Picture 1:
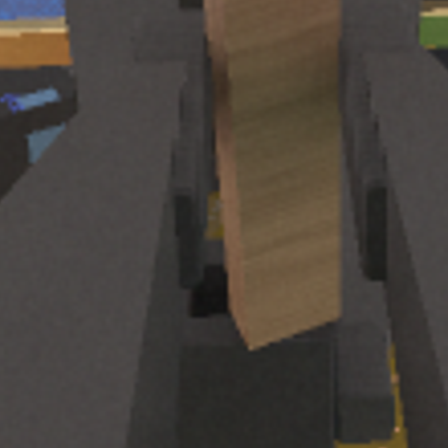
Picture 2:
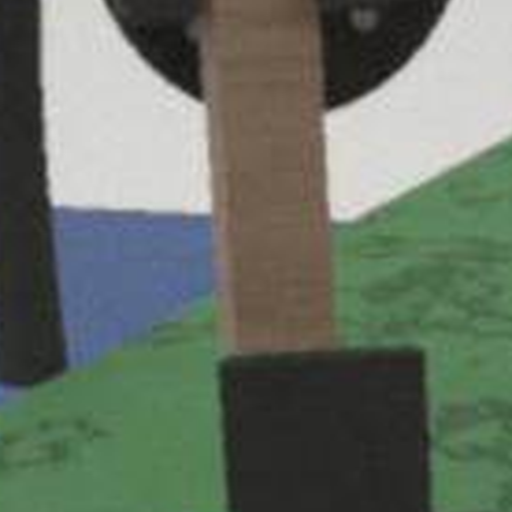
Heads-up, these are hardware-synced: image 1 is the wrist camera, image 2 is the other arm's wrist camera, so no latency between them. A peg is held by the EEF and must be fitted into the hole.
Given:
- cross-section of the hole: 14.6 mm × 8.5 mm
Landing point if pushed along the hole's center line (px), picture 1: (284, 316)
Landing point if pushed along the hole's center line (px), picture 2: (279, 353)
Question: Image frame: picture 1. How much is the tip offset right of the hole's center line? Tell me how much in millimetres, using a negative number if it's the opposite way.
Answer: 5.1
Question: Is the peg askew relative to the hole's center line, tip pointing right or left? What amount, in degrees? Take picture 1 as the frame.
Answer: 0°
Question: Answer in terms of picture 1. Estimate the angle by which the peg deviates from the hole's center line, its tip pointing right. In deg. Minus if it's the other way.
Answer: 0
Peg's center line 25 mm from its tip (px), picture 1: (279, 188)
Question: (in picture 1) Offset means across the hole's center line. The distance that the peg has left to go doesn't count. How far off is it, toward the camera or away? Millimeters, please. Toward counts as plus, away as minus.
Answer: +5.0 mm
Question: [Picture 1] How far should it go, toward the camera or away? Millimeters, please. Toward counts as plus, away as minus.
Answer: -5.0 mm
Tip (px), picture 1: (284, 313)
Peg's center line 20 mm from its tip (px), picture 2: (268, 181)
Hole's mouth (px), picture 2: (321, 352)
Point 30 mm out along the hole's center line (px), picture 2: (306, 90)
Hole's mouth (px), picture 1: (244, 287)
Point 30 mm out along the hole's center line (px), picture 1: (233, 134)
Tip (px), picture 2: (278, 348)
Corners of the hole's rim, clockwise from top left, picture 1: (191, 263), (297, 259), (300, 311), (190, 315)
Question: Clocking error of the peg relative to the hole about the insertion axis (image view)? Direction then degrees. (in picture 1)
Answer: CCW 21 deg
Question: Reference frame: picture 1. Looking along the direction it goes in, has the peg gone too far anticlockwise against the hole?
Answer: Yes
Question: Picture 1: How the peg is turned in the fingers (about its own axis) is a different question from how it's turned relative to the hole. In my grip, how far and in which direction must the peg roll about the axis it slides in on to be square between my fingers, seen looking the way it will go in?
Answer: 21° clockwise
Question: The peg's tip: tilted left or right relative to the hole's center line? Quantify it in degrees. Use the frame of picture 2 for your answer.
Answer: 0°
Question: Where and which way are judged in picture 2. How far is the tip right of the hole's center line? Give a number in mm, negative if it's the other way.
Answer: -5.1
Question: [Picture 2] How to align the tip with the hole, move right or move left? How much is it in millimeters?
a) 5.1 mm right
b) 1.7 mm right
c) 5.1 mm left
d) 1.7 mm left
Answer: a
